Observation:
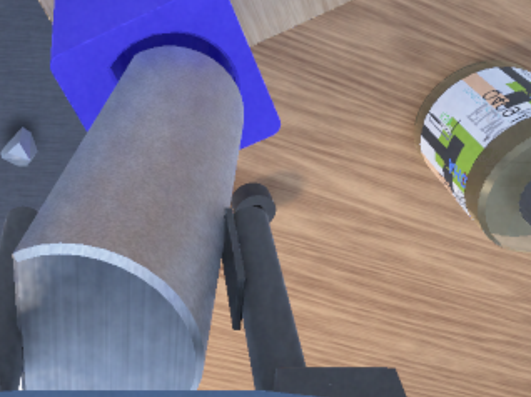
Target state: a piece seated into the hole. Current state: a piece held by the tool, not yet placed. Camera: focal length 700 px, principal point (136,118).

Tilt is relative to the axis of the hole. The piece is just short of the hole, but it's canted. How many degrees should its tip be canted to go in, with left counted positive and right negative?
+15°
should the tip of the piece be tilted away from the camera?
no
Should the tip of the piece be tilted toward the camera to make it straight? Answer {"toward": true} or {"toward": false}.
{"toward": true}
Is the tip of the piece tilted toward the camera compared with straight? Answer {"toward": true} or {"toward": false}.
{"toward": false}
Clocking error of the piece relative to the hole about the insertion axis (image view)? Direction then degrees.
CW 26 deg
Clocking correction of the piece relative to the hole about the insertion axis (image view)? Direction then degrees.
CCW 26 deg
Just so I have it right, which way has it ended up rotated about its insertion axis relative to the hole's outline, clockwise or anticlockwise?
Clockwise
